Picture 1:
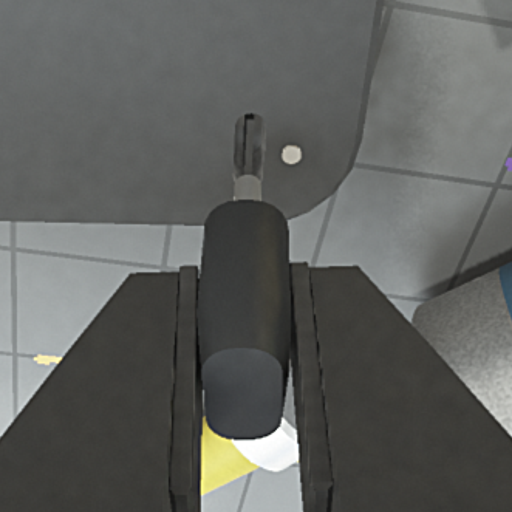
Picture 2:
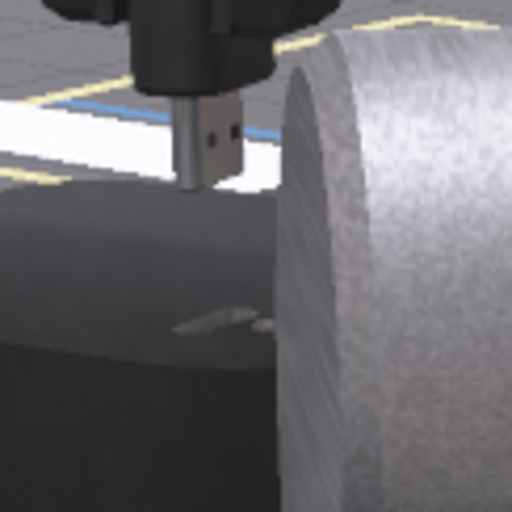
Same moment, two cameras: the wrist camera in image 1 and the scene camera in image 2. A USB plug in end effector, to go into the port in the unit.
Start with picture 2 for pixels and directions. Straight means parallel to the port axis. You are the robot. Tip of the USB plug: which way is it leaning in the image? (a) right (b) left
a

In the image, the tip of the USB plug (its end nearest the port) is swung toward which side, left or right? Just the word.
right

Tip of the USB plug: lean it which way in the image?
Left
